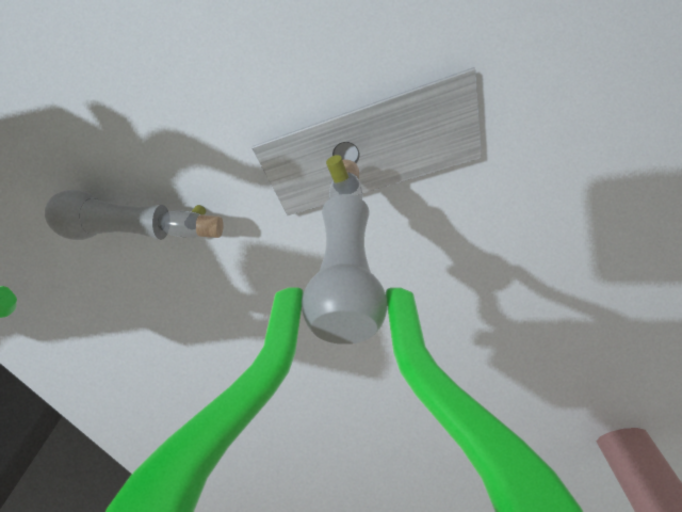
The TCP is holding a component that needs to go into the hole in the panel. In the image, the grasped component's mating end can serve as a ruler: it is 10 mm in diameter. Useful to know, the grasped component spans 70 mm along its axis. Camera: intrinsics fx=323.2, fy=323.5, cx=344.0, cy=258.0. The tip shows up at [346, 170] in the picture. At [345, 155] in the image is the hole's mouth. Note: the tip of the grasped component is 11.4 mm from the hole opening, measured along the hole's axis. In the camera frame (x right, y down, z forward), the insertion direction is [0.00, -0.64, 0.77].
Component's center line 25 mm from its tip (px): [345, 211]
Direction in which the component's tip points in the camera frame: [0.01, -0.74, 0.67]
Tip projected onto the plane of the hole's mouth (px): [346, 158]
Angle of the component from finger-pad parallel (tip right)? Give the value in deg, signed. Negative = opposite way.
1
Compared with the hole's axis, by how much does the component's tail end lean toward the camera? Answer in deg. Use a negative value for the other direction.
-9
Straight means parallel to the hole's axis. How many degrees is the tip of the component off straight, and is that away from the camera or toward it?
9°, toward the camera
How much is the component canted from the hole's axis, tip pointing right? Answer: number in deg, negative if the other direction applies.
1
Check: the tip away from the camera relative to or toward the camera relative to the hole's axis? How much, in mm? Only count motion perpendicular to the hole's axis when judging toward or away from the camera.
1.4 mm away
